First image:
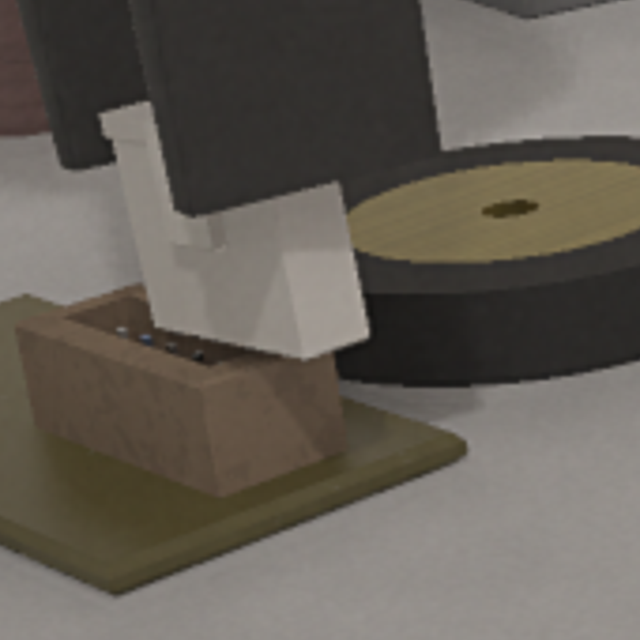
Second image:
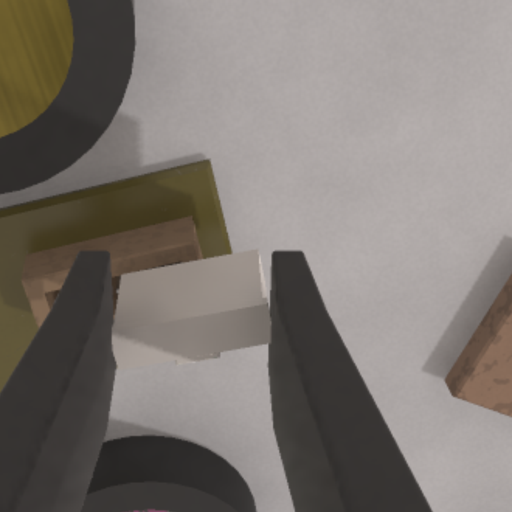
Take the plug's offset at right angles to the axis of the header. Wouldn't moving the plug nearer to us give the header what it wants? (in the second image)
No
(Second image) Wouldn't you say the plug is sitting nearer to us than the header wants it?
Yes
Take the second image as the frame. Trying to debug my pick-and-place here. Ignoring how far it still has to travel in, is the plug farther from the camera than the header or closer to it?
Closer
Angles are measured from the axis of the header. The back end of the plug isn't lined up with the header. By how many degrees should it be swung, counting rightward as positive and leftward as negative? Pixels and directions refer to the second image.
+4°
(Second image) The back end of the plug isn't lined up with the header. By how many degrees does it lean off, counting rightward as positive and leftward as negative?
-4°
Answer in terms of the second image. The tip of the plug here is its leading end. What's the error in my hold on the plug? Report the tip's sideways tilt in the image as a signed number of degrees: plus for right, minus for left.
4°
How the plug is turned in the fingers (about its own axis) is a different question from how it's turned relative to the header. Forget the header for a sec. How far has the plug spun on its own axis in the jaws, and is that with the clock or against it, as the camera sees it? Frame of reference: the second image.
12 degrees against the clock
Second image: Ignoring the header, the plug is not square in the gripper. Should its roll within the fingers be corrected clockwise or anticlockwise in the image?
Clockwise
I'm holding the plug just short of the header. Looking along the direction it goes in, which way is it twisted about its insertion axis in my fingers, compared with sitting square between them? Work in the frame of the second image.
Counterclockwise
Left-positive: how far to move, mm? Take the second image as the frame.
13 mm
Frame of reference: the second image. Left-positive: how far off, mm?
-13 mm
